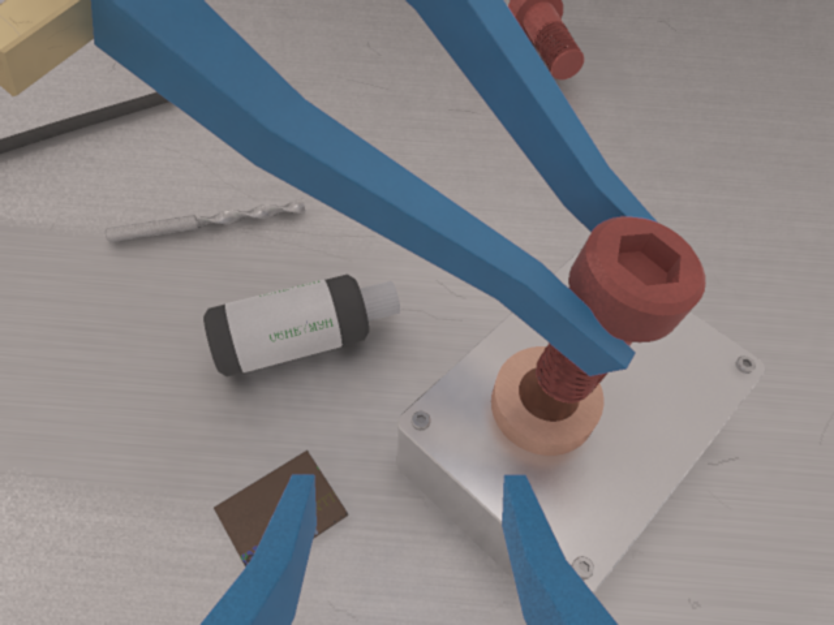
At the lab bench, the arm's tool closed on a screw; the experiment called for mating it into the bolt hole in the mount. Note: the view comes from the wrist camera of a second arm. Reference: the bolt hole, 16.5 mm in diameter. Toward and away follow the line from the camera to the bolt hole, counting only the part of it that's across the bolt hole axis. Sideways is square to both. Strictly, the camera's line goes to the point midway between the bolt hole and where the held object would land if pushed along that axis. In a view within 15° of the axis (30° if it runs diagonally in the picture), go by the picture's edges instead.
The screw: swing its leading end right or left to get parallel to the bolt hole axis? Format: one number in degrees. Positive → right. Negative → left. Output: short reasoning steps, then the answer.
Leading end at (563, 376)
30 mm back along its center line: (610, 312)
If it were straight, that would be at (594, 313)
The difference has a component of 14.2 px right
At about 4.69 px/mm, that's 14.2 / 4.69 = 3.0 mm
Its top leans asin(3.0 / 30) = 6° that way, so its leading end points left
Answer: 6
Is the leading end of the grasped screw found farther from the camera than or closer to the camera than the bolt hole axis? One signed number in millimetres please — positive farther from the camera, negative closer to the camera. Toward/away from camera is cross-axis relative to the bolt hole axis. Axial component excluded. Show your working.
Leading end at (563, 376), bolt hole at (549, 393)
Gap along the axis ≈ 8.2 mm
Pushed straight in, it lands at (557, 390)
Its miss has a component of 5.4 px farther from the camera
Scale that way ≈ 3.24 px/mm
Offset = 5.4 / 3.24 = 1.7 mm
Answer: 1.7
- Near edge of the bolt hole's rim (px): (537, 417)
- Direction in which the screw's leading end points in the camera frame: [-0.15, 0.55, 0.82]
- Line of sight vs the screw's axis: 36 degrees
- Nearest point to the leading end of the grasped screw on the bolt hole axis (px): (555, 379)
